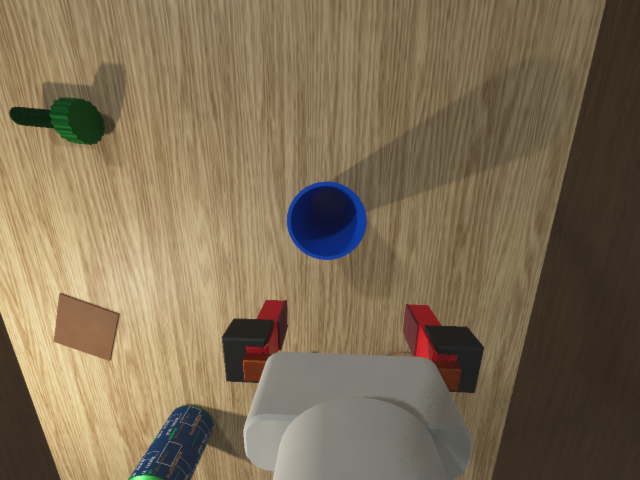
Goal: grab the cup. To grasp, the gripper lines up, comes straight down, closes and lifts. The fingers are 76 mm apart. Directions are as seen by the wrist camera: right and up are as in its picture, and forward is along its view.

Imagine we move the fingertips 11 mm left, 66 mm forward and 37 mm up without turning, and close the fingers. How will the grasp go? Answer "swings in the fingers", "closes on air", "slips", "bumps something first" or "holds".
closes on air

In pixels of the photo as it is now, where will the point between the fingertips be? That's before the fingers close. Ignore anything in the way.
(326, 253)

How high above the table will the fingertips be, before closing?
110 mm
